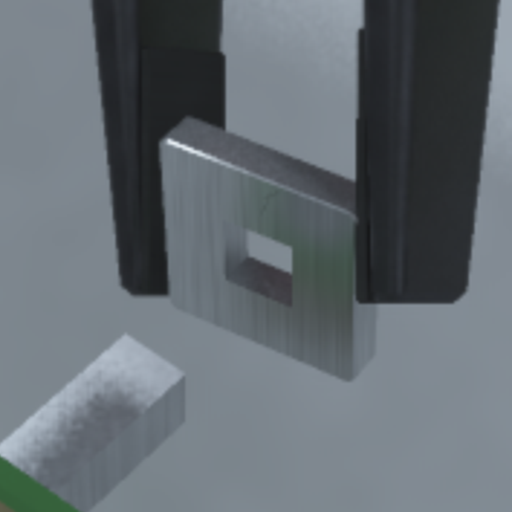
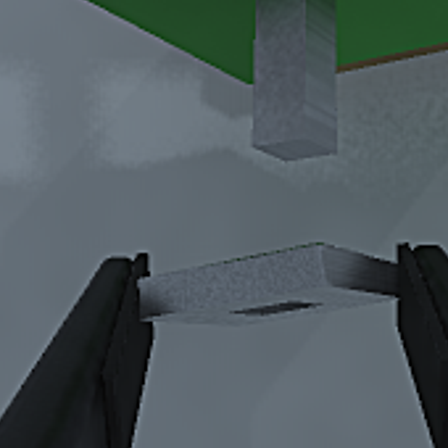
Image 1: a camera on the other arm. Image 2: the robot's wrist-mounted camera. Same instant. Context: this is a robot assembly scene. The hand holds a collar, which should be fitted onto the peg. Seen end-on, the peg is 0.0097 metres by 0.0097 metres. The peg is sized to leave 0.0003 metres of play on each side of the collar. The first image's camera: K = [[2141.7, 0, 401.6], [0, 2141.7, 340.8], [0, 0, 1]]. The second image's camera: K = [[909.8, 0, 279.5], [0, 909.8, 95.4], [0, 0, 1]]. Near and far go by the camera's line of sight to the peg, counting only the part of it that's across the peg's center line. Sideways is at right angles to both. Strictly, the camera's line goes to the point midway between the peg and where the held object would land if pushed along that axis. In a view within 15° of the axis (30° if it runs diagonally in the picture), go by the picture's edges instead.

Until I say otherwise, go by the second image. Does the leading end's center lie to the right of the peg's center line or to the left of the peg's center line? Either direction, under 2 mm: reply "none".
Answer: Left

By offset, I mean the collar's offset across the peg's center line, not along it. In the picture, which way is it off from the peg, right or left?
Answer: left

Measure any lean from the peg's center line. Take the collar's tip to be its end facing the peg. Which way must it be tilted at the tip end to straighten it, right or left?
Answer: right

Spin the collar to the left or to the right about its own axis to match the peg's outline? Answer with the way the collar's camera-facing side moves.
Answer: Left

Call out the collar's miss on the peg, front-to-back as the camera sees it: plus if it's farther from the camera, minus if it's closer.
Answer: -4 mm

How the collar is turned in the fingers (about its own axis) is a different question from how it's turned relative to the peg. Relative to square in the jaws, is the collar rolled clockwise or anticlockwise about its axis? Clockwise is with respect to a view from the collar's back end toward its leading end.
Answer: Anticlockwise
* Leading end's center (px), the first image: (257, 264)
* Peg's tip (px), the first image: (155, 378)
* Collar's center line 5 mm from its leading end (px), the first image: (278, 242)
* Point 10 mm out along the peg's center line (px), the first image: (207, 331)
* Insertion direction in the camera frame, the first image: [-0.59, 0.59, -0.55]
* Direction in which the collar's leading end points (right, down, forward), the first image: [-0.50, 0.59, -0.64]
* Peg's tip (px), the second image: (294, 150)
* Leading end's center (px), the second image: (272, 270)
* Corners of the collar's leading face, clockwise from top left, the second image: (132, 279), (321, 241), (399, 262), (234, 292)
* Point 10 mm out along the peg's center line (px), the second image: (293, 212)
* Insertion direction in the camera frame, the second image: [0.02, -0.94, 0.34]
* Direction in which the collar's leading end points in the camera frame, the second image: [-0.11, -0.94, 0.33]
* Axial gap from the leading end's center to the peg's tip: 19 mm
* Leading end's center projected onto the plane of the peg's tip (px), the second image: (274, 142)
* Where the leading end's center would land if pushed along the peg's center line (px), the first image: (157, 354)

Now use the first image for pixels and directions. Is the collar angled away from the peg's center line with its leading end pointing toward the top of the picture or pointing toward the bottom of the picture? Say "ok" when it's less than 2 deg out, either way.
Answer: Down

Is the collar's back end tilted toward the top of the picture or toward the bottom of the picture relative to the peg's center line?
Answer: Up

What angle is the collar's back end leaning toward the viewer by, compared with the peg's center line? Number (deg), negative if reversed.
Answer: -6.8

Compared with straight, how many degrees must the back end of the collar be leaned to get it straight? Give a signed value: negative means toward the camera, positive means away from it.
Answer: -6.8°
